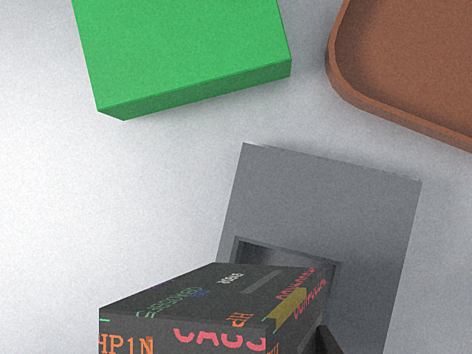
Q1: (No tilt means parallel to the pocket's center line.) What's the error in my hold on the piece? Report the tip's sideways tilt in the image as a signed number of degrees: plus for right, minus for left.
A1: 10°
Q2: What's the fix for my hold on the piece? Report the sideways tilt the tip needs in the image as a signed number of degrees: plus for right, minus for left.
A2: -10°
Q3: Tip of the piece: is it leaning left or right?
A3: Right.
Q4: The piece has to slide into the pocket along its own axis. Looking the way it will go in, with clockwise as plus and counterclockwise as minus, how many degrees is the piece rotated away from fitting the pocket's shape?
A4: -13°
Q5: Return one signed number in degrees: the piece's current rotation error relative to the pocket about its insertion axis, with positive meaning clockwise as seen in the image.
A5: -13
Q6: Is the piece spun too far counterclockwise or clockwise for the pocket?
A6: Counterclockwise
